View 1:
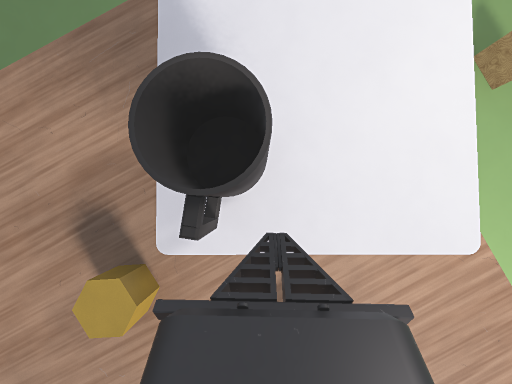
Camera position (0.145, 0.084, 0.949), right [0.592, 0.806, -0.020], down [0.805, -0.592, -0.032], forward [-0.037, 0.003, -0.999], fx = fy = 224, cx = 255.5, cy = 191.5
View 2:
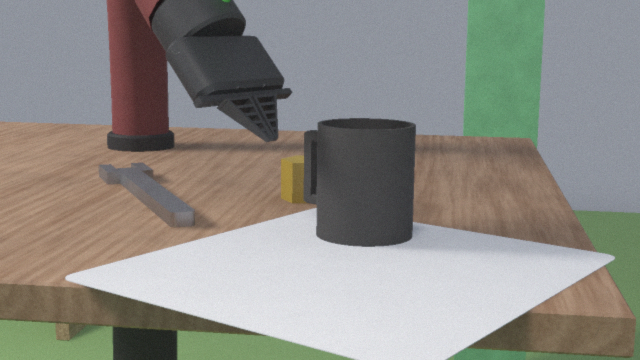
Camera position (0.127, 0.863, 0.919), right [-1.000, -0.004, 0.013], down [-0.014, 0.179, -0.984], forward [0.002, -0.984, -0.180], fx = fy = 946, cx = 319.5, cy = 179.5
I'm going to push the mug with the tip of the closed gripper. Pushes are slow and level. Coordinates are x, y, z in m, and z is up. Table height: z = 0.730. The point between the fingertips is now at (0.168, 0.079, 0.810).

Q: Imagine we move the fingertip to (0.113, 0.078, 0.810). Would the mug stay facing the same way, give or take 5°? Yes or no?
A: Yes

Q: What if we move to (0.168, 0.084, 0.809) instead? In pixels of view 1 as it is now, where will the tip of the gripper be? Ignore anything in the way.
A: (283, 229)

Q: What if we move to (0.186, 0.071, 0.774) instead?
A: (278, 252)
